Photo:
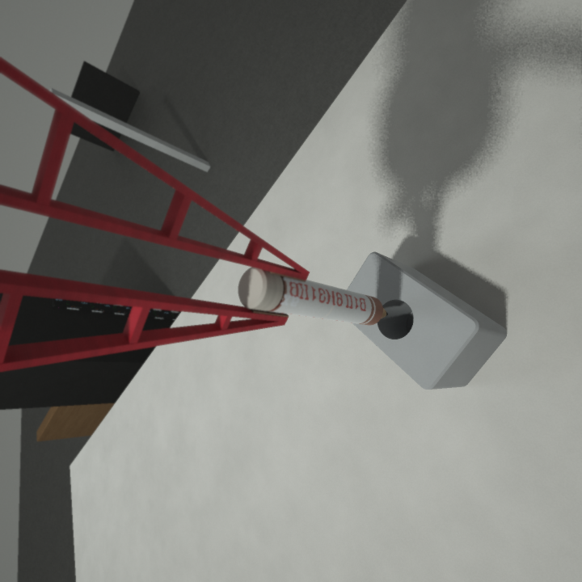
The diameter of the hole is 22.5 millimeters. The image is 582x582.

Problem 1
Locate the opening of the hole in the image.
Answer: (394, 319)

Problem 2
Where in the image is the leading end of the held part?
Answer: (386, 314)

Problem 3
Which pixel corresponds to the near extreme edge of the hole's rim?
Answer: (413, 323)

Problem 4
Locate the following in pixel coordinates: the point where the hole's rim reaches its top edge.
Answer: (398, 299)

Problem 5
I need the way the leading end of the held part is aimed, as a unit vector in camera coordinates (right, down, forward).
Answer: [0.67, 0.14, 0.73]

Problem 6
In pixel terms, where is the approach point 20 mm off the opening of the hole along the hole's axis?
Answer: (375, 315)

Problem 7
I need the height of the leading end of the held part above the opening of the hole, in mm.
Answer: 0

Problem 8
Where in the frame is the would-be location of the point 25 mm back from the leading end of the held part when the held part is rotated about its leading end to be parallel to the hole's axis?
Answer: (362, 308)

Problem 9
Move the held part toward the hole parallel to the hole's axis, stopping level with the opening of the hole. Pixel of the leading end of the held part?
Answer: (387, 314)

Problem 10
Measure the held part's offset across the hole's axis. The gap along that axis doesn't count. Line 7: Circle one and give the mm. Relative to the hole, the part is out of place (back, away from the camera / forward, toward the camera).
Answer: Back, away from the camera, 5 mm

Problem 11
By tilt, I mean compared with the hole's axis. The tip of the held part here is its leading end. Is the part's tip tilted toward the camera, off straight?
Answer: No.

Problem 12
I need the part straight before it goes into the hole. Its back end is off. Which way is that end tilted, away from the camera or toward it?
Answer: Toward the camera.

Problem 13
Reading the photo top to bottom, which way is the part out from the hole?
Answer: Toward the top

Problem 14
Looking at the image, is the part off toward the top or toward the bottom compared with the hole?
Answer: It's off toward the top of the image.
